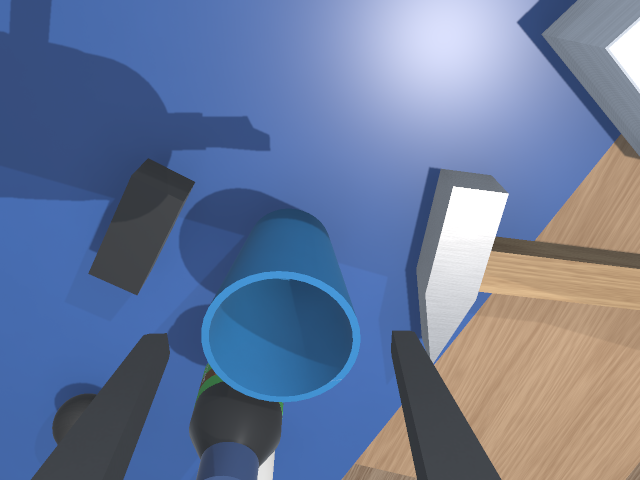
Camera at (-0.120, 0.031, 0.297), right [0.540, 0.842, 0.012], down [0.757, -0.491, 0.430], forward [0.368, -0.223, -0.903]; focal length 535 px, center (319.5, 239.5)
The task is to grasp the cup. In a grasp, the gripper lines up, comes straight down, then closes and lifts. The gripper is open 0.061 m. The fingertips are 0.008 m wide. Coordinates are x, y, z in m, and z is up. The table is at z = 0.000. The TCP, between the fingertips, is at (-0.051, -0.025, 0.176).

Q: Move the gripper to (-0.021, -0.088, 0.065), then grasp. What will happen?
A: It's held firmly, and lifts cleanly.

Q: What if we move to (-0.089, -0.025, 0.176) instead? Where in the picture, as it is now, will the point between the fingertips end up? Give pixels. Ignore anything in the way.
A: (192, 235)

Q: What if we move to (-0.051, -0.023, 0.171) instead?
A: (285, 327)

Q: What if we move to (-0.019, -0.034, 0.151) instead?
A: (314, 375)

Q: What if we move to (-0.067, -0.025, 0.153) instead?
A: (254, 258)
